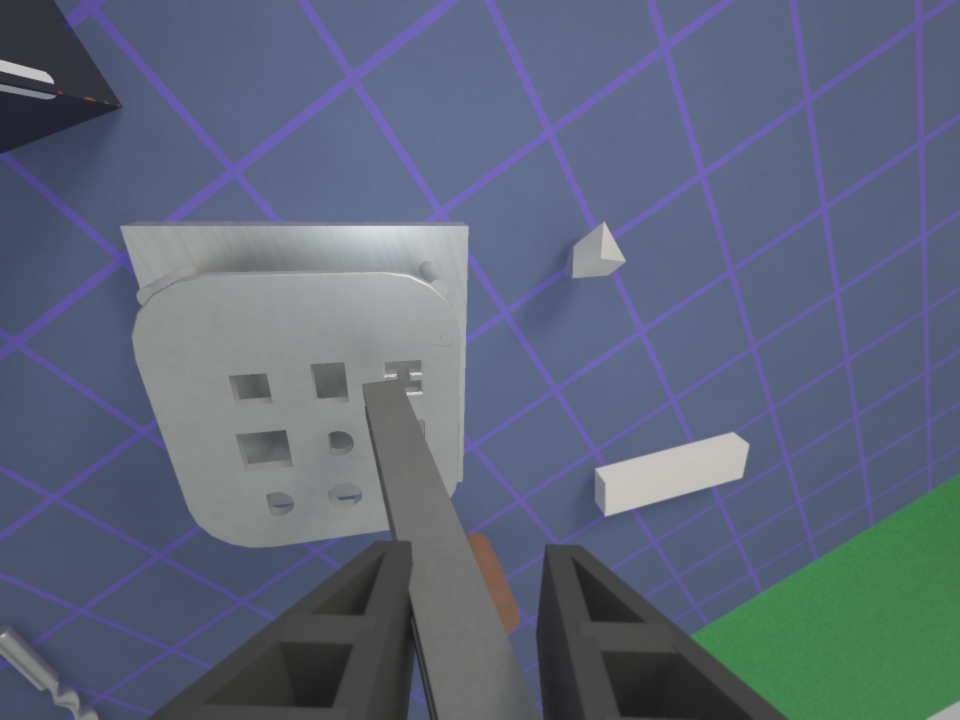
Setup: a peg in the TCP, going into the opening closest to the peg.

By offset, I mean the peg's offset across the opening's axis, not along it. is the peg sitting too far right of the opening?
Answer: no
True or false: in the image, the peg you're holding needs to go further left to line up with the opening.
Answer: False
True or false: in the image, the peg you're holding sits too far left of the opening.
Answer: True
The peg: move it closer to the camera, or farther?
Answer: Farther
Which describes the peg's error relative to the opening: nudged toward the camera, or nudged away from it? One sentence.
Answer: It's nudged toward the camera.
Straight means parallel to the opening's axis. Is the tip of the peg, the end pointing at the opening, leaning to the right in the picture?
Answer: No
